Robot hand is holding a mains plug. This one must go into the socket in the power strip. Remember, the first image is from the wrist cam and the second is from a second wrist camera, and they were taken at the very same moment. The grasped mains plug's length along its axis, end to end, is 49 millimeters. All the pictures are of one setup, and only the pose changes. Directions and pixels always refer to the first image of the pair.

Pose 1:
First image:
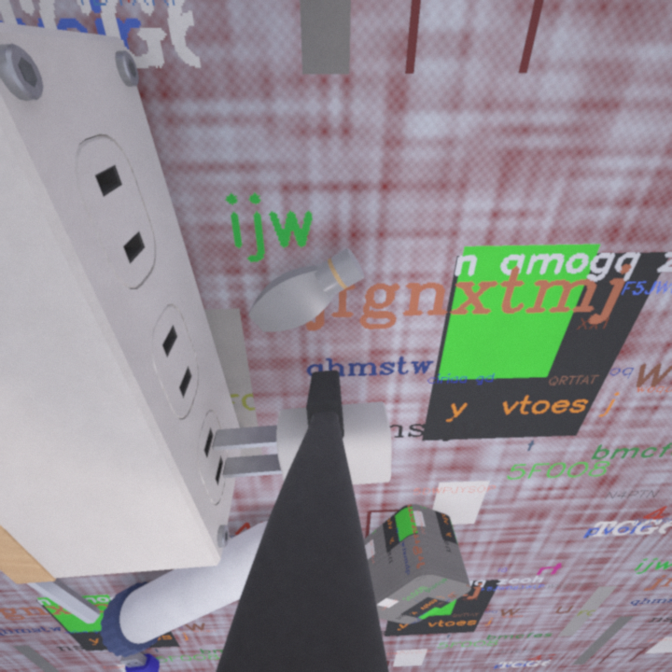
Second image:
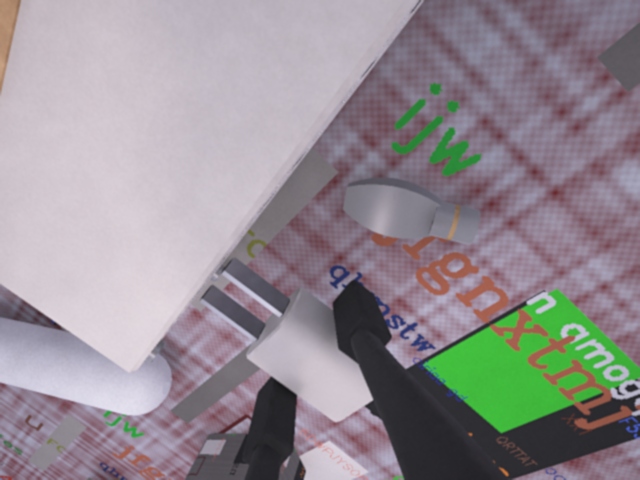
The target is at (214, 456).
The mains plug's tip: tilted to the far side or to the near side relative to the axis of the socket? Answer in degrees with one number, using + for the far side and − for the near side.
0

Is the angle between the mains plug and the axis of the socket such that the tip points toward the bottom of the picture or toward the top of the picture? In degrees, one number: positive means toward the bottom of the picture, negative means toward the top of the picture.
0

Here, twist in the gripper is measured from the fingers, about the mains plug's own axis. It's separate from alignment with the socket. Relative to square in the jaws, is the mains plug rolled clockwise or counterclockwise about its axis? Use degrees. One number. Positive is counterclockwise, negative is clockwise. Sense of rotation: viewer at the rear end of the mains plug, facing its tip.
25

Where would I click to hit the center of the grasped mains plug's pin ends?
(219, 454)

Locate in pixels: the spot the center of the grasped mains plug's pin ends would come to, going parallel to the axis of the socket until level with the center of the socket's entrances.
(214, 454)

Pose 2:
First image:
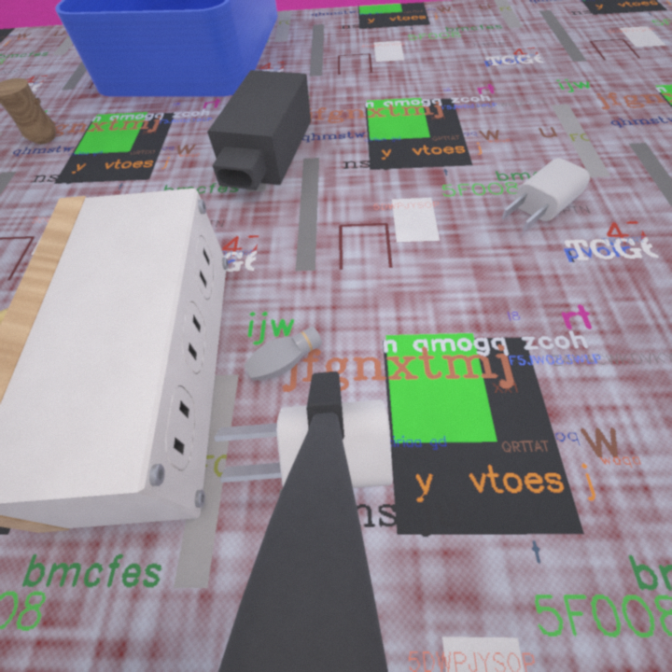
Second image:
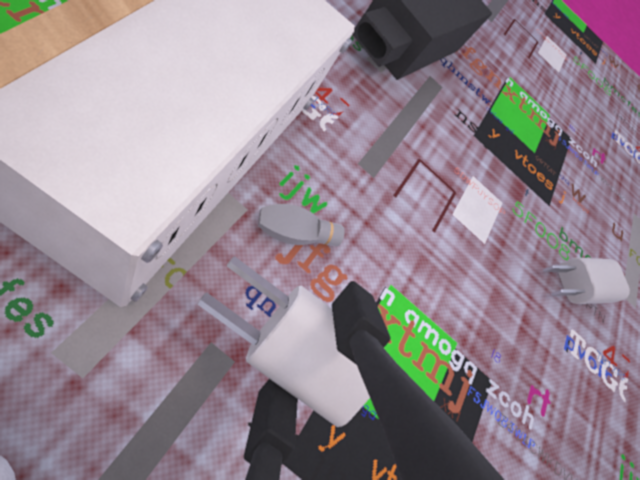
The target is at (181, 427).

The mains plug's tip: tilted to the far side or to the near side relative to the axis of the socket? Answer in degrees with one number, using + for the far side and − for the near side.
0

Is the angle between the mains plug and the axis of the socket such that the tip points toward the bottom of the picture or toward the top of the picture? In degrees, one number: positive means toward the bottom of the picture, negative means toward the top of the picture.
0

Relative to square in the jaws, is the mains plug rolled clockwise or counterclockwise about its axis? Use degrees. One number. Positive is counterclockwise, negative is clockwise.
0

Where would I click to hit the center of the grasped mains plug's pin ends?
(219, 454)

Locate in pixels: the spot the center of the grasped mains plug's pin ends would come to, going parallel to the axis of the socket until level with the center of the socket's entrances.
(162, 459)

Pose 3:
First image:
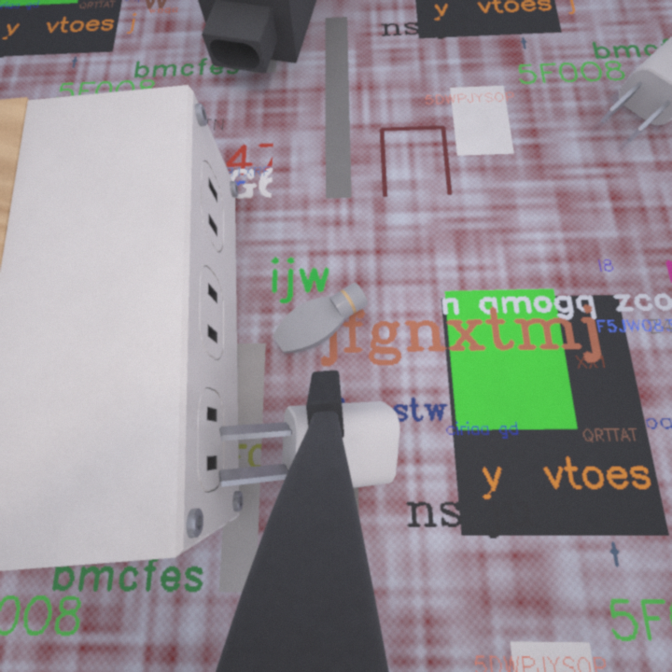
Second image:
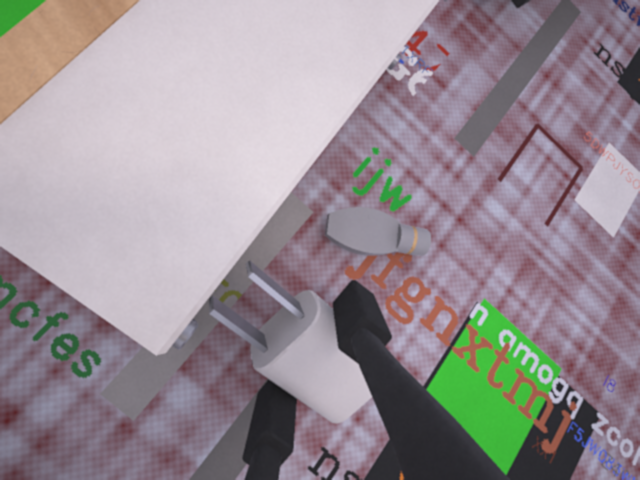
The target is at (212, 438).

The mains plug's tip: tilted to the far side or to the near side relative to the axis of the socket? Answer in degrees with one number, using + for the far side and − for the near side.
-21

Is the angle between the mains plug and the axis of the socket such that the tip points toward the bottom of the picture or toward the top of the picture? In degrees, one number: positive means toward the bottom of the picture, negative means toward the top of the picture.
0

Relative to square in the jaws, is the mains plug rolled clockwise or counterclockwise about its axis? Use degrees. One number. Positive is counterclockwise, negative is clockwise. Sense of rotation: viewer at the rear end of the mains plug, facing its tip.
1

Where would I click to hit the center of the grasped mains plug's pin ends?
(219, 456)

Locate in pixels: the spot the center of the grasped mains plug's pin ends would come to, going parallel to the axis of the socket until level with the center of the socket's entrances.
(212, 456)

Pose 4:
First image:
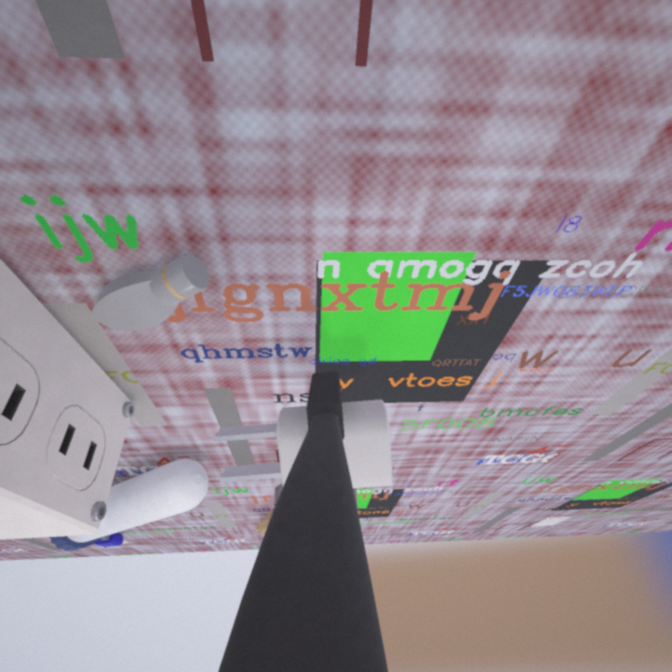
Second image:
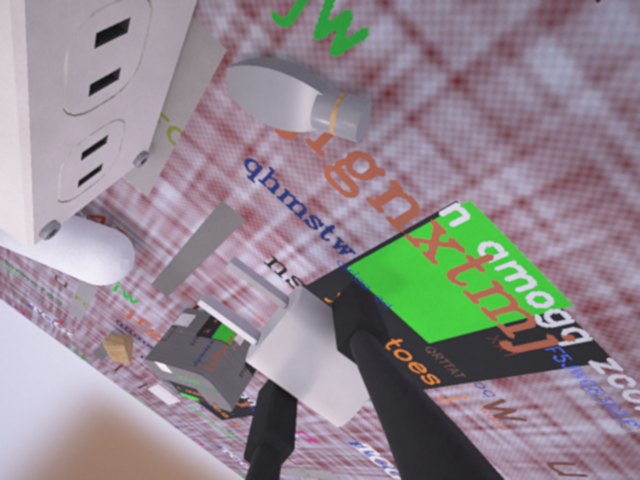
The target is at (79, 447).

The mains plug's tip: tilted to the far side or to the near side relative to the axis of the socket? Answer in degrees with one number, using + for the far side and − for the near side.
1

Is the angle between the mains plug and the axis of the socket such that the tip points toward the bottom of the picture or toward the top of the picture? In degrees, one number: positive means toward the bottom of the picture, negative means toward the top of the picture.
1

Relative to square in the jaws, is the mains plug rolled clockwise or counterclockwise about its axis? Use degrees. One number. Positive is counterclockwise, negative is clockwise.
0

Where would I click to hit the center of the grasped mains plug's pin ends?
(219, 454)

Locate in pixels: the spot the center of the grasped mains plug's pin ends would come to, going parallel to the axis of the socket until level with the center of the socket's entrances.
(73, 462)

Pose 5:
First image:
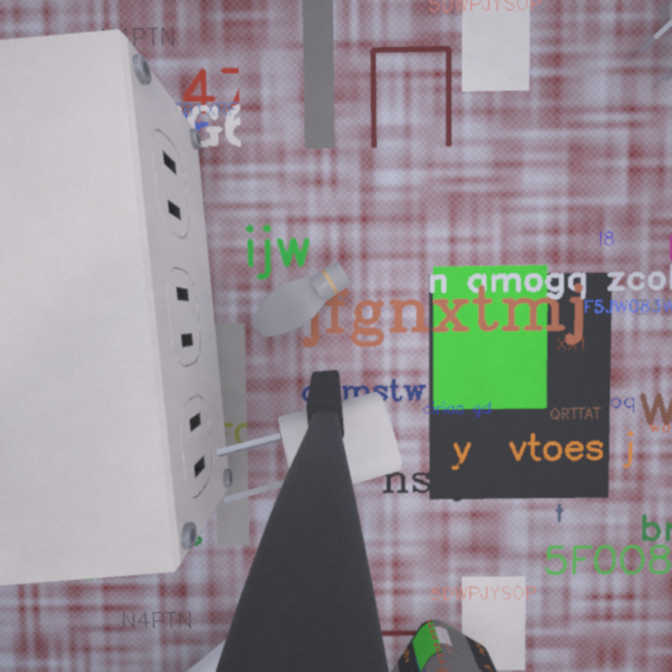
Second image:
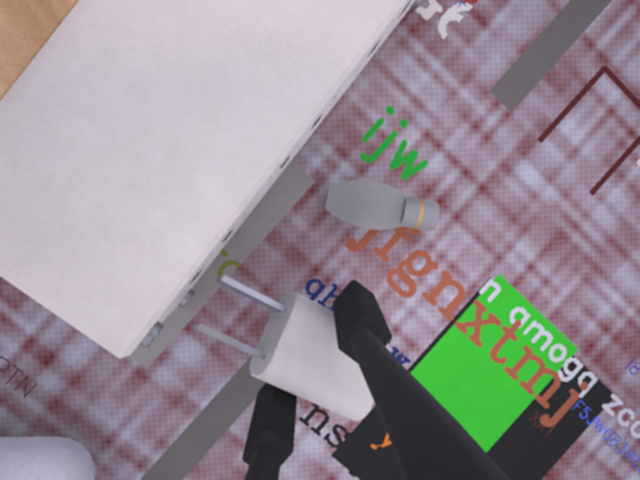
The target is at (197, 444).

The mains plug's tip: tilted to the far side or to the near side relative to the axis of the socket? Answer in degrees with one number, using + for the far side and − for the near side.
-8

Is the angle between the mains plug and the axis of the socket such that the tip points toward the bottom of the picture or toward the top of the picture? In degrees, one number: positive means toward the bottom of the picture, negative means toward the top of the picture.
10

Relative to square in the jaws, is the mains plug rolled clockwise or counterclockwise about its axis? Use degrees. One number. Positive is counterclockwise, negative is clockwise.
-31

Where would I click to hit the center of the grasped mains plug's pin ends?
(221, 476)

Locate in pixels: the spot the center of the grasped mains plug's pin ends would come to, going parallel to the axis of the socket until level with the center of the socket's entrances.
(200, 478)
